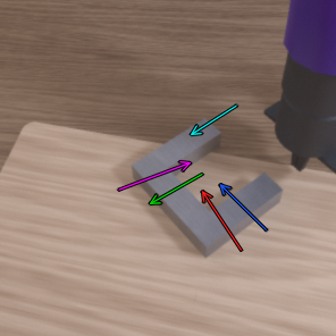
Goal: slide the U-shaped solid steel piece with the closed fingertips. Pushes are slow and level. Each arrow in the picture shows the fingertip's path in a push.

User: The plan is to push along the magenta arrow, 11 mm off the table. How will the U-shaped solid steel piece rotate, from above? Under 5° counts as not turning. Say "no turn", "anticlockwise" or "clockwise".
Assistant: clockwise
